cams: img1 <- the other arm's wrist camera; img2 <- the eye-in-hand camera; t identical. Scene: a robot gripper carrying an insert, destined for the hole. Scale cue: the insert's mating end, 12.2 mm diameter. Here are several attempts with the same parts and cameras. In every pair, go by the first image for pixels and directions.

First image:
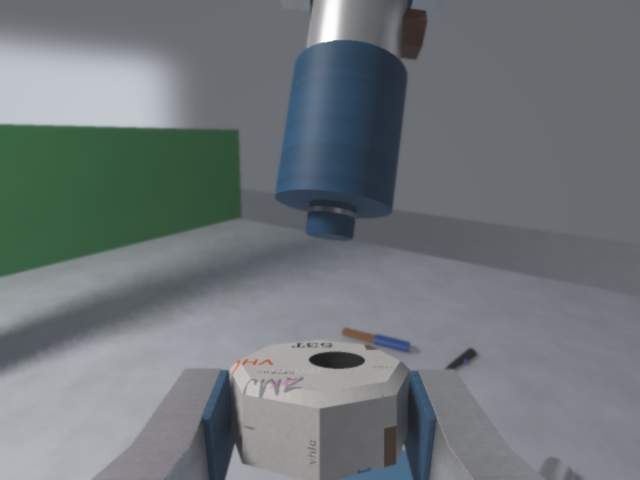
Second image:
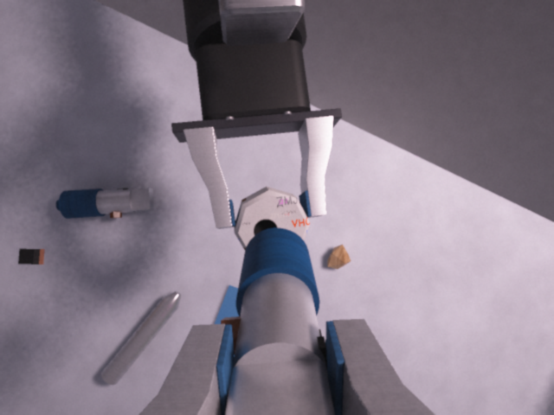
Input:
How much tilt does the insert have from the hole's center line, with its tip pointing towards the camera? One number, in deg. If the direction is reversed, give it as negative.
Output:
6
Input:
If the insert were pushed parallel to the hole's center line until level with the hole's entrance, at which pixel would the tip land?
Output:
[328, 358]
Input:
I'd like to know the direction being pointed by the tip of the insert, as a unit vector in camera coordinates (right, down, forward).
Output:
[-0.13, 0.98, -0.11]

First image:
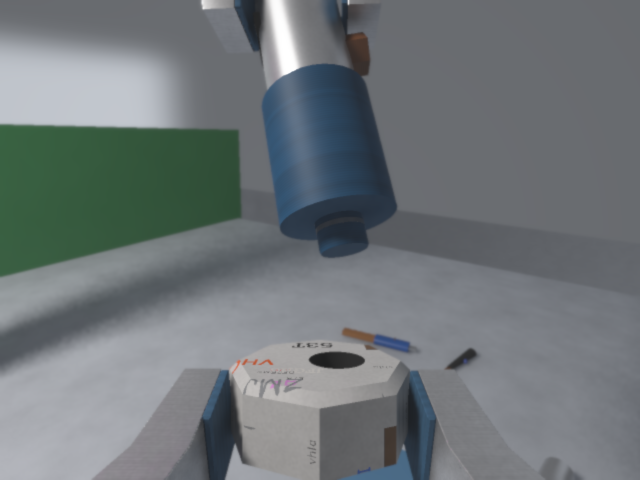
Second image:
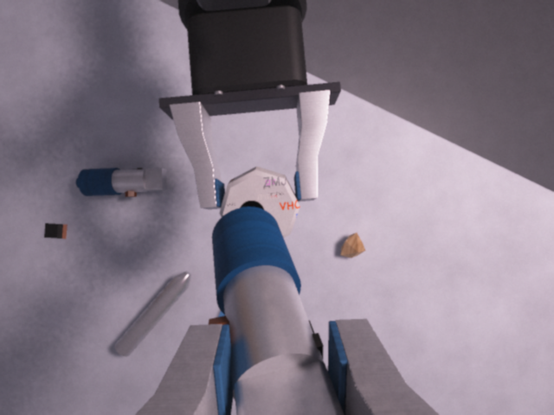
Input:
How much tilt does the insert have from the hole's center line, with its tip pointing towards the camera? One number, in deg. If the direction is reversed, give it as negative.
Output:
16
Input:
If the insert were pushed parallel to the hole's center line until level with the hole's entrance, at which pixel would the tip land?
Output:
[344, 361]
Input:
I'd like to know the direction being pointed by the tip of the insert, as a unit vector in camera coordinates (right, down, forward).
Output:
[0.17, 0.94, -0.29]

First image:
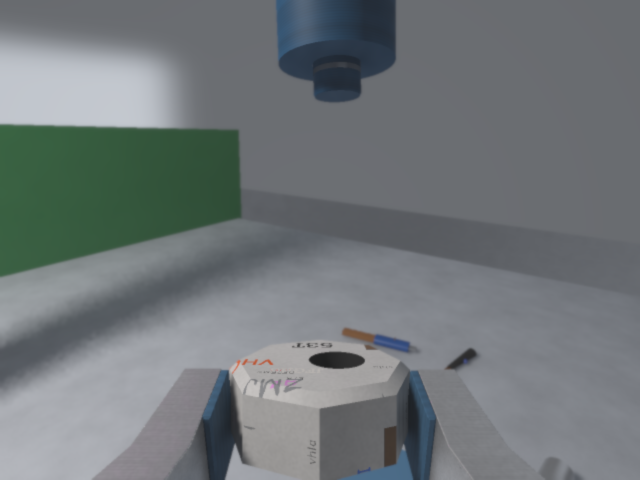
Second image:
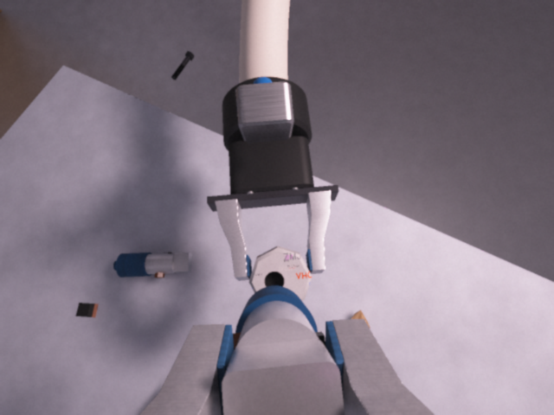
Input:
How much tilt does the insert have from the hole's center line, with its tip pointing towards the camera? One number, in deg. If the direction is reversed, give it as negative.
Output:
-7
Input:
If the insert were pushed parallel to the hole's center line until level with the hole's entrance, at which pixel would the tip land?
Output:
[336, 356]
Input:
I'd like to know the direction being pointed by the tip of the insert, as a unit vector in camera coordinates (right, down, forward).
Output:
[0.03, 0.99, 0.11]

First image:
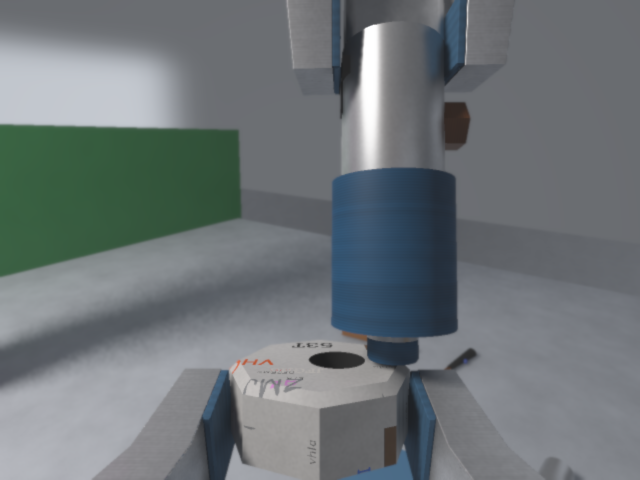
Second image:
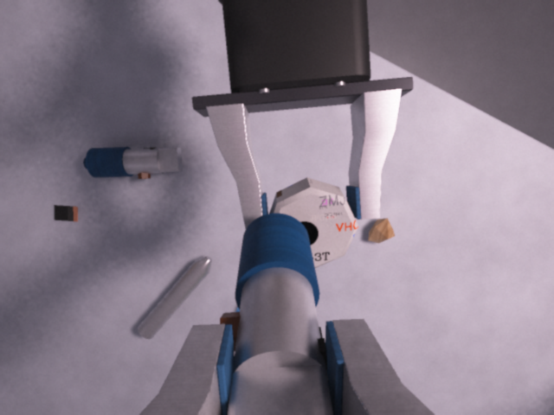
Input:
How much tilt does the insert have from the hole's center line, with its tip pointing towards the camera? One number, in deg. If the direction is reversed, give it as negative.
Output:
2
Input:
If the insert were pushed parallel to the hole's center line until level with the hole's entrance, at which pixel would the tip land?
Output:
[392, 362]
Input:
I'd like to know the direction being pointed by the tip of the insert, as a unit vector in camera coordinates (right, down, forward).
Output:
[-0.01, 1.00, -0.06]

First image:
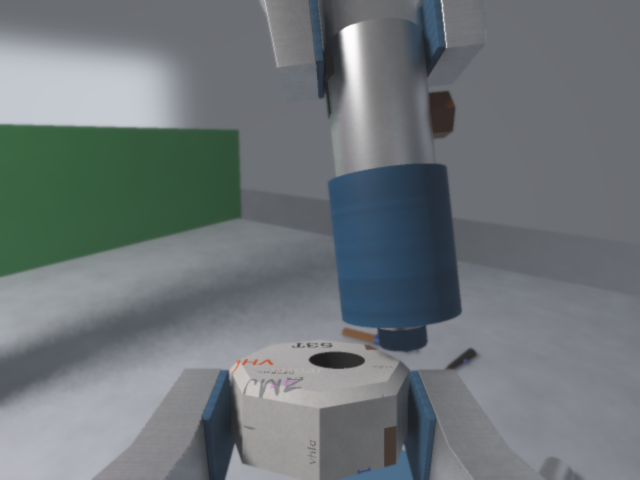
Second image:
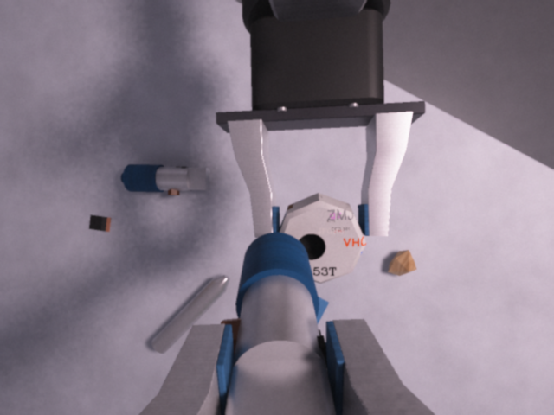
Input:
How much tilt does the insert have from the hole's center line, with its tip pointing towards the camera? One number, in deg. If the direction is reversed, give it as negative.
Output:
-2
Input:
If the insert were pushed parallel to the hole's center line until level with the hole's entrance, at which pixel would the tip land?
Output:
[403, 356]
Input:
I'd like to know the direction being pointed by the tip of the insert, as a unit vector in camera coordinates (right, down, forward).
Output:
[0.11, 0.99, 0.00]
